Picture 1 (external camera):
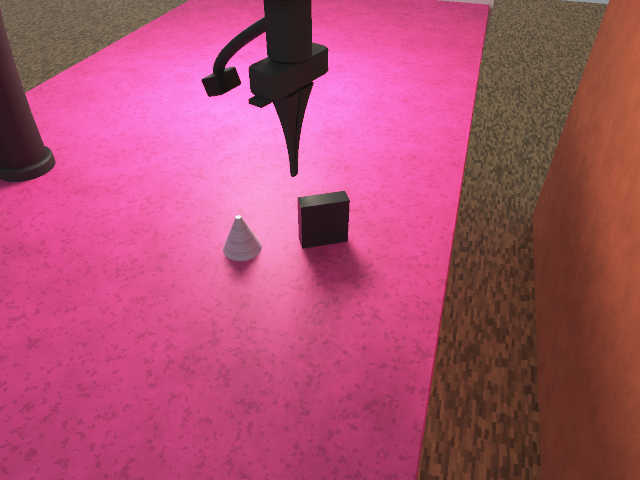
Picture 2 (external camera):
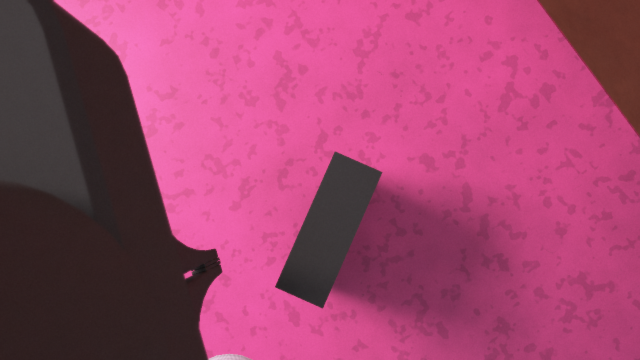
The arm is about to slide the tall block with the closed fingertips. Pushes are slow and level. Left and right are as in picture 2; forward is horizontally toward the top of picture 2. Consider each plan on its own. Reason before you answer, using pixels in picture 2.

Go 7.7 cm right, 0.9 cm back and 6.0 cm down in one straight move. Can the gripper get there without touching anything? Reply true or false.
Path of the gripper's tip: (213, 262) to (385, 268)
Height above the table: 8.8 cm to 2.8 cm
After 3.0 cm, a finger hits the tall block at (281, 272).
Answer: false

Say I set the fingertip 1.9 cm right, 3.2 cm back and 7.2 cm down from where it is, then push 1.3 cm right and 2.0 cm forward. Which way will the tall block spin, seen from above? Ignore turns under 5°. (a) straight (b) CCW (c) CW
Center of mass: (327, 227)
Path: (274, 310) to (299, 272)
Looking along the push, its line passes 0.1 cm right of the center of mass.
That leaves almost no lever to turn it.
Answer: a

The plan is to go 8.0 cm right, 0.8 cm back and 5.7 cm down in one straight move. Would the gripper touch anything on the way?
Path of the gripper's tip: (213, 262) to (391, 268)
Height above the table: 8.8 cm to 3.1 cm
After 3.0 cm, a finger hits the tall block at (283, 268).
Answer: Yes.

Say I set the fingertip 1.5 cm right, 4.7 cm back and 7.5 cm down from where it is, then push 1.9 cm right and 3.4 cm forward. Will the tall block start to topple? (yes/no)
Center of mass: (327, 227)
Path: (266, 337) to (301, 273)
The push is 1.2 cm up, and the edge of the base is 3.3 cm past the center of mass.
Tipping takes table friction over about 2.8, and most tables have less.
Answer: no

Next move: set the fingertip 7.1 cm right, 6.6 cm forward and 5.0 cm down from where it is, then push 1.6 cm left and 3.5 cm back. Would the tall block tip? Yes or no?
Center of mass: (327, 227)
Path: (374, 120) to (344, 190)
The push is 3.8 cm up, and the edge of the base is 3.3 cm past the center of mass.
Tipping takes table friction over about 0.9, and most tables have less.
Answer: No
